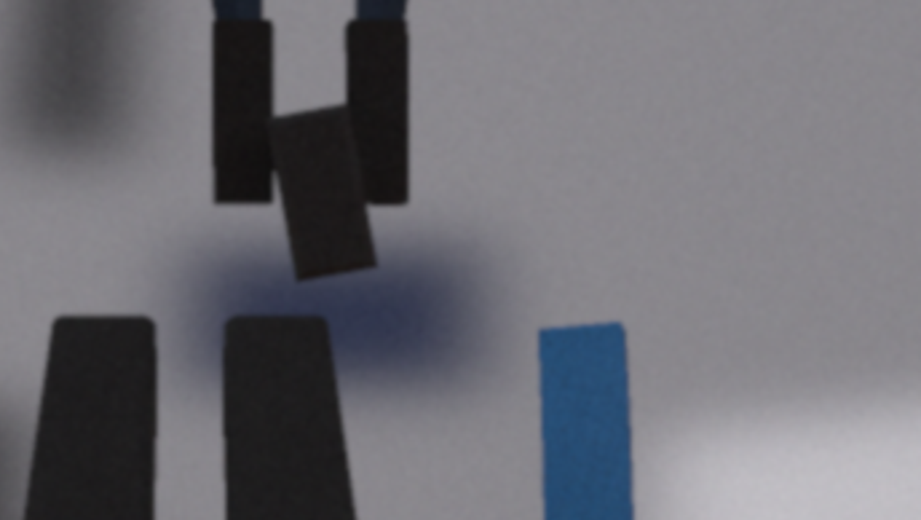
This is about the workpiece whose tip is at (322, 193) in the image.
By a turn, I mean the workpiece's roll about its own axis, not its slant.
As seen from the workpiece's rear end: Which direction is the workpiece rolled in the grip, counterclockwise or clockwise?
Clockwise
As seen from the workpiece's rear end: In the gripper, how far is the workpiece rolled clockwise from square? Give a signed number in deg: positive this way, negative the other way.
11
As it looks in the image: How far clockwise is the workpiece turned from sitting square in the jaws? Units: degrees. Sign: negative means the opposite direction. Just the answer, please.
-11
